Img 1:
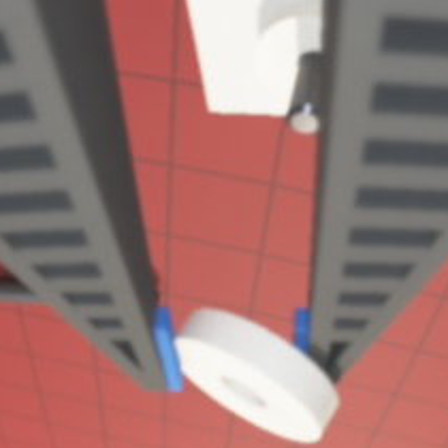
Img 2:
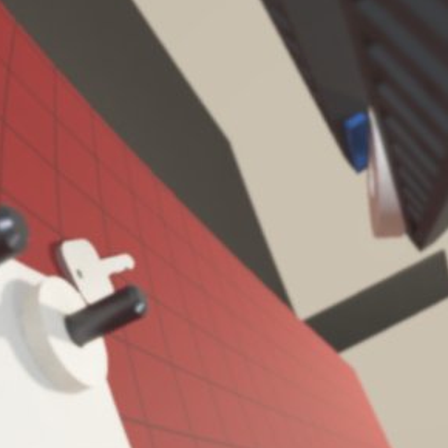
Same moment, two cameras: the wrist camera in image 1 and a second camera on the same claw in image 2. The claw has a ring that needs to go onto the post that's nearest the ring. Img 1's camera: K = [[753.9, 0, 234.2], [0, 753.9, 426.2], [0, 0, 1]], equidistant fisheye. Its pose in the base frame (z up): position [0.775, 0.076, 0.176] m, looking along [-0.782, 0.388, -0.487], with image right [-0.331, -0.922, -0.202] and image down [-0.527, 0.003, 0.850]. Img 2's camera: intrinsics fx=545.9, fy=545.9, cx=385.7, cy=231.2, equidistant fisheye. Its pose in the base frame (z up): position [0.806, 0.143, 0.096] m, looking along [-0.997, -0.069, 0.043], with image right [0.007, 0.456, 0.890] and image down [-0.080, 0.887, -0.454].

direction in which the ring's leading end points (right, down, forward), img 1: [0.52, -0.83, 0.22]
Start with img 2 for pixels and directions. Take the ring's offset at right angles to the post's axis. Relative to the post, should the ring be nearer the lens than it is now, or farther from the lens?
Farther
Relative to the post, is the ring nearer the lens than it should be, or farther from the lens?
Nearer
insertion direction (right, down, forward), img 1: [0.19, -0.90, 0.40]
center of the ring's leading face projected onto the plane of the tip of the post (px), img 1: x=312, y=114
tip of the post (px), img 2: x=142, y=297
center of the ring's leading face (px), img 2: x=371, y=177
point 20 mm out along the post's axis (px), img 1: x=290, y=188
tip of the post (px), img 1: x=304, y=123
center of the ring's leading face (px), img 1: x=262, y=361
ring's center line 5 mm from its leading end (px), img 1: x=247, y=385
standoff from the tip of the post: 62.1 mm
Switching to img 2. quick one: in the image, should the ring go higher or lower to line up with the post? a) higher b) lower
b
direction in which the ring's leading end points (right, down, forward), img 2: [-0.99, 0.05, -0.11]
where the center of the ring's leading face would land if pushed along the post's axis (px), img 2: x=135, y=287
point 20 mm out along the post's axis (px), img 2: x=214, y=262
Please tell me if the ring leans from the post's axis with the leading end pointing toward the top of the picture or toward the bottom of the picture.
up
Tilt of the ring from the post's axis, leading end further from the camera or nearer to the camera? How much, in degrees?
further, 4 deg
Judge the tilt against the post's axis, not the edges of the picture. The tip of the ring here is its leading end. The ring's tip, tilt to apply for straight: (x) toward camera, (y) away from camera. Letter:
x
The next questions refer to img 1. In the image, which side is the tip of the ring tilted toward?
Right
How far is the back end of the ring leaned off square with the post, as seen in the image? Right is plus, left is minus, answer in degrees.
-20°
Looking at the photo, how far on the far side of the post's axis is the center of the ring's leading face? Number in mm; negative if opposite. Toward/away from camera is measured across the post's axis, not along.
-3.0
